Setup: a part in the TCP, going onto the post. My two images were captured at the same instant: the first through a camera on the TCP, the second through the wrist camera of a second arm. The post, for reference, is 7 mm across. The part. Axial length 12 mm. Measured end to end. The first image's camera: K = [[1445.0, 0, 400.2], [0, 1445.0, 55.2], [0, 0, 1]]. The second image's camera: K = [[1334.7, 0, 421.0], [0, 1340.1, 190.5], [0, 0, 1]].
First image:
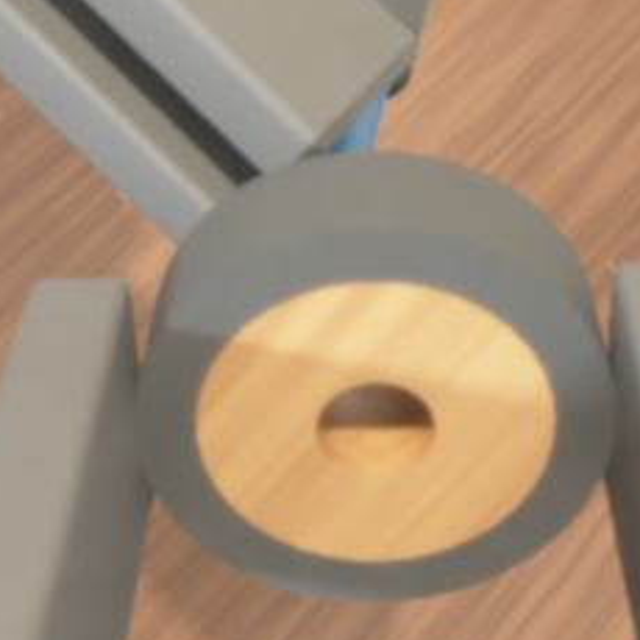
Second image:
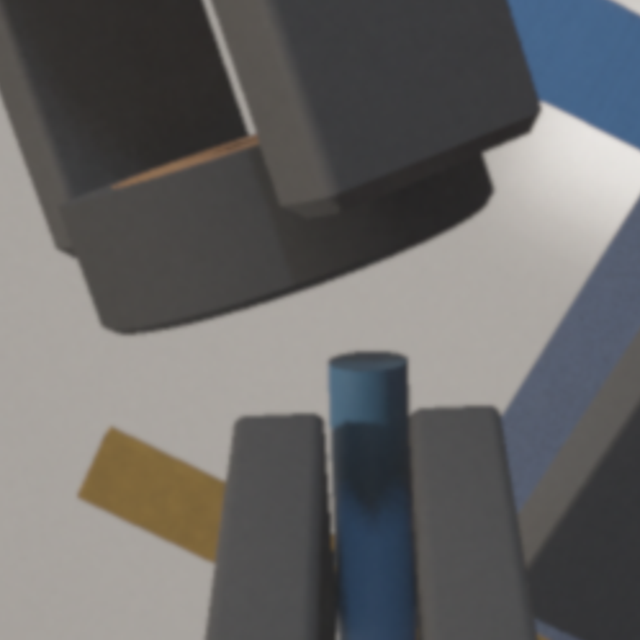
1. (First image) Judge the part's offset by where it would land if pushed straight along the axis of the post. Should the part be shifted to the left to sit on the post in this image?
Yes
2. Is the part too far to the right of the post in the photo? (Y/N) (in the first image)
Y
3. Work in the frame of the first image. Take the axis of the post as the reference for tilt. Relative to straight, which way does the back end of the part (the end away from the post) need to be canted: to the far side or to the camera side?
Far side
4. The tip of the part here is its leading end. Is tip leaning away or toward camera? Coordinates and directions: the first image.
away
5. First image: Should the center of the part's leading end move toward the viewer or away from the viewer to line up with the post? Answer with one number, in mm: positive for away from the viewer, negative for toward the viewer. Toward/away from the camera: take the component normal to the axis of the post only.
3
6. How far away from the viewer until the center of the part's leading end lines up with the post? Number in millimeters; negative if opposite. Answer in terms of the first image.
3
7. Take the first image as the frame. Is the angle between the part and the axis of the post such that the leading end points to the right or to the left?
left
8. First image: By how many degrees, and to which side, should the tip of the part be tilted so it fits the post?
8° to the right
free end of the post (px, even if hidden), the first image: [301, 263]
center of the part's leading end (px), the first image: [375, 334]
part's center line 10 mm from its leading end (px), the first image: [375, 415]
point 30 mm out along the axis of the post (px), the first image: [210, 567]
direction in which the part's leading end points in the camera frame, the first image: [-0.02, -0.45, 0.89]
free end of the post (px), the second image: [367, 360]
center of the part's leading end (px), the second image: [302, 261]
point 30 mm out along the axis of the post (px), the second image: [356, 6]
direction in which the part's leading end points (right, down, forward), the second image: [0.31, 0.94, 0.11]
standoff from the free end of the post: 8 mm
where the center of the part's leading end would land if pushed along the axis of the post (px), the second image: [305, 345]
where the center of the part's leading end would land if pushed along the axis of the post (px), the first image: [391, 265]
